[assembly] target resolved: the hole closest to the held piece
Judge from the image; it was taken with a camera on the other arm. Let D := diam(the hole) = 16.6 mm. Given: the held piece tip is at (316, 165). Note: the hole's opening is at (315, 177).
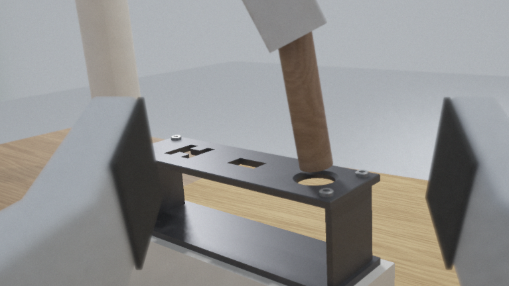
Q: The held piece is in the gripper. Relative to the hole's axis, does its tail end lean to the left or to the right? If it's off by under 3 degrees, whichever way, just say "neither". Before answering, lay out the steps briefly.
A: Bottom at (316, 165)
50 mm back along its center line: (296, 48)
If it were straight, that would be at (312, 45)
The difference has a component of 15.8 px to the left
At about 2.53 px/mm, that's 15.8 / 2.53 = 6.2 mm
Its tail end leans asin(6.2 / 50) = 7° that way, so its bottom points to the right
=> left
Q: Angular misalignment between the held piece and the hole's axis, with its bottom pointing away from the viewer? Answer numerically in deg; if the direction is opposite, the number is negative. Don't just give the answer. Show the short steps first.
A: If it were straight, the held piece would be seen about 72° from end-on
It's seen about 70° from end-on
Its tail end leans 72 - 70 = 2° toward the viewer, so its bottom points away from the viewer
=> +2
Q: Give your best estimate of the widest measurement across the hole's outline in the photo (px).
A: 40 px
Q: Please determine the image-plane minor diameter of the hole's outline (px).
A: 13 px
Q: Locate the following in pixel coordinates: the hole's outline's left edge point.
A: (295, 178)
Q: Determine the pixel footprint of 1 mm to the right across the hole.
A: 2.4
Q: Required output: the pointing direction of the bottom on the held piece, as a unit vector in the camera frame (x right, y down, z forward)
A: [0.17, 0.94, 0.29]
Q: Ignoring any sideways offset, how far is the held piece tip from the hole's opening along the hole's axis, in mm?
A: 4.5 mm
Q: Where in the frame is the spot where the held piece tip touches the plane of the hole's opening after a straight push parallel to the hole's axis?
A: (316, 175)
